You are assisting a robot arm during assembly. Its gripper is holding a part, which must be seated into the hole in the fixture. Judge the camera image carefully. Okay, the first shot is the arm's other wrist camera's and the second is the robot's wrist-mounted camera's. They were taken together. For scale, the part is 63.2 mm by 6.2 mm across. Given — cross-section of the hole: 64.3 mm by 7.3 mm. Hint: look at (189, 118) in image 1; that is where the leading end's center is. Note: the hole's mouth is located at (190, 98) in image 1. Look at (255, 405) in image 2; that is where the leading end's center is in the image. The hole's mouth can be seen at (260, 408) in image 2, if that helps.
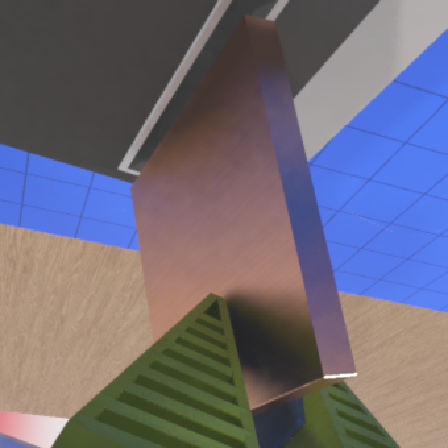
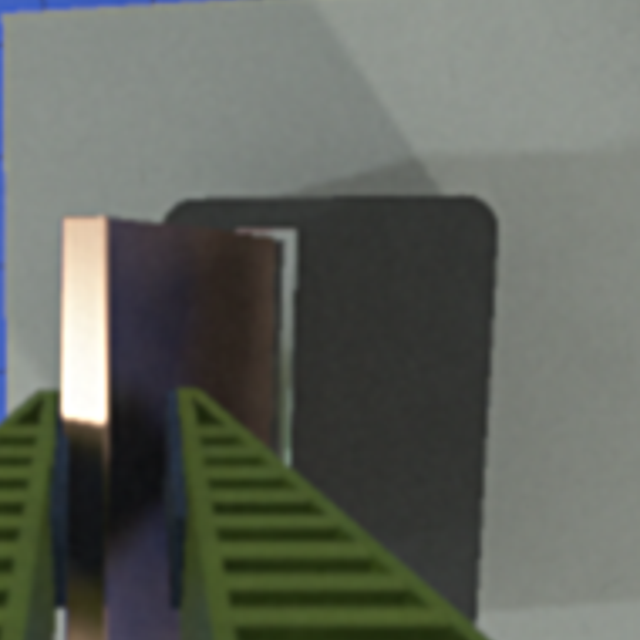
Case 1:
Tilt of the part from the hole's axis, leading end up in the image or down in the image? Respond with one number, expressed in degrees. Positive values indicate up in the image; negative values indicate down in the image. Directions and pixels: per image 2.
0
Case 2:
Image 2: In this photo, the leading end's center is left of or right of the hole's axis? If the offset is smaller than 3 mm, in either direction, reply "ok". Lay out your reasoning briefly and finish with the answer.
Leading end at (255, 405), hole at (260, 408)
Gap along the axis ≈ 4.1 mm
Pushed straight in, it lands at (257, 402)
Its miss has a component of 3.8 px left
Scale that way ≈ 5.21 px/mm
Offset = 3.8 / 5.21 = 0.7 mm
Answer: ok
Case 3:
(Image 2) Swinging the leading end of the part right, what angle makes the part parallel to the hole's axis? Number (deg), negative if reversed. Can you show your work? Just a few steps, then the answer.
Leading end at (255, 405)
50 mm back along its center line: (137, 448)
If it were straight, that would be at (222, 456)
The difference has a component of 87.6 px left
At about 7.08 px/mm, that's 87.6 / 7.08 = 12.4 mm
Its back end leans asin(12.4 / 50) = 14° that way, so its leading end points right
Answer: -14
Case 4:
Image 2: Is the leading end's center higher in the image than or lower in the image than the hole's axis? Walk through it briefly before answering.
Leading end at (255, 405), hole at (260, 408)
Gap along the axis ≈ 4.1 mm
Pushed straight in, it lands at (257, 402)
Its miss has a component of 5.9 px up in the image
Scale that way ≈ 5.12 px/mm
Offset = 5.9 / 5.12 = 1.2 mm
Answer: higher
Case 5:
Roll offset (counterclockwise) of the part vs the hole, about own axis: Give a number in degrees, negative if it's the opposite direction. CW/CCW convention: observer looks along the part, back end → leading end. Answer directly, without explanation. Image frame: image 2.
0
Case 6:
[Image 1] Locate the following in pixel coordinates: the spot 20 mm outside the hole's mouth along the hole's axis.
(183, 176)
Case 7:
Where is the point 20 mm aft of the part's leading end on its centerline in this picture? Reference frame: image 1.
(205, 201)
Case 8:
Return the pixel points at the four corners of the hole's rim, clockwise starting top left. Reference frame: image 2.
(245, 240), (284, 239), (275, 570), (238, 567)
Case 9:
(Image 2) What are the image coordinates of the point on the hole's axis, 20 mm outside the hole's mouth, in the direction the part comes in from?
(251, 425)
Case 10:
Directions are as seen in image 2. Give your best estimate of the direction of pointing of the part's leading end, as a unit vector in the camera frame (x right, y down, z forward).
[0.46, -0.11, 0.88]
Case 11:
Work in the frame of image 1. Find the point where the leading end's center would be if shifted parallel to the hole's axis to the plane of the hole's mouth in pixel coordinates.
(191, 102)
